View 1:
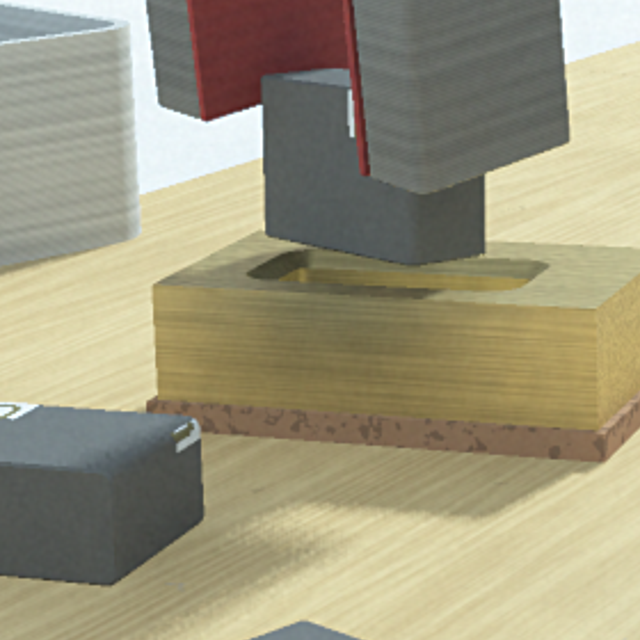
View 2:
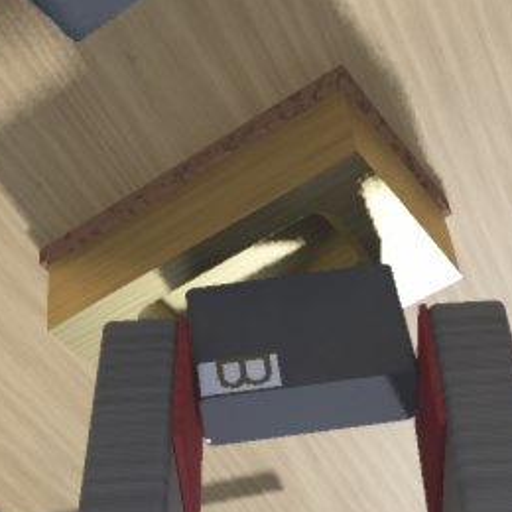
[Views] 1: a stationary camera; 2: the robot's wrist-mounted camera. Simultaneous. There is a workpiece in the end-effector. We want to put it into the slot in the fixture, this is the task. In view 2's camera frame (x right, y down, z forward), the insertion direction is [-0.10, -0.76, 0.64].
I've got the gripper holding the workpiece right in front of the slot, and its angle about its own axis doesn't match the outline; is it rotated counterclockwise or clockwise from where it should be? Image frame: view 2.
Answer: It's rotated 31° clockwise from where it should be.

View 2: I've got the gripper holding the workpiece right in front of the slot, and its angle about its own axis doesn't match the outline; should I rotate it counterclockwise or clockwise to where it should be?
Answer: Rotate it 31° counterclockwise.

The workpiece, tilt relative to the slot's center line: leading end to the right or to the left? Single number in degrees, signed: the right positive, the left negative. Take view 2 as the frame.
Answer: -1

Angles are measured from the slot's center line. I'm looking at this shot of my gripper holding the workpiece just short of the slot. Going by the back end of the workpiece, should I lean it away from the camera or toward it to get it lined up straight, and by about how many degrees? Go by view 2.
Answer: Toward the camera, 2°

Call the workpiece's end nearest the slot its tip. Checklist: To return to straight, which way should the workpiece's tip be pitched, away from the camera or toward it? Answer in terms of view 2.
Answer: The tip should be pitched 2° away from the camera.

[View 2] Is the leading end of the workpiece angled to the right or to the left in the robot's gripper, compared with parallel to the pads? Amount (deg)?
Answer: 6° left

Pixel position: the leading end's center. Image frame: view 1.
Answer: (373, 245)

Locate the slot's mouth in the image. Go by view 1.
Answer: (397, 269)

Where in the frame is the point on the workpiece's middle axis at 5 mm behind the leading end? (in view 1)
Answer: (372, 206)

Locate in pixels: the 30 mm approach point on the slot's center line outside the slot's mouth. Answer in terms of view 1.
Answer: (389, 30)

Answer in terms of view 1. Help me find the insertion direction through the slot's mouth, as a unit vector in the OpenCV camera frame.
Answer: [0.03, 0.98, 0.18]

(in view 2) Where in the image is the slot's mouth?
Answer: (254, 293)

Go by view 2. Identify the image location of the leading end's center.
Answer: (289, 300)

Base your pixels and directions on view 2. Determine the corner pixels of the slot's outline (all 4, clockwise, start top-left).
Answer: (145, 316), (319, 218), (365, 268), (196, 359)

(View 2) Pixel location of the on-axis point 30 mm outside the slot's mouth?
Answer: (274, 448)

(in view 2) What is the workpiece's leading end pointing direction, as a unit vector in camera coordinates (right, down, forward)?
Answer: [-0.12, -0.79, 0.61]

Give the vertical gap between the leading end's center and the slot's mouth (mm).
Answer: 2.2

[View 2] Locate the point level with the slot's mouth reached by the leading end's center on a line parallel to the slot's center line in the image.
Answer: (288, 290)

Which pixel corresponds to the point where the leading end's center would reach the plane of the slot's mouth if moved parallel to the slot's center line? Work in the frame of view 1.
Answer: (373, 262)
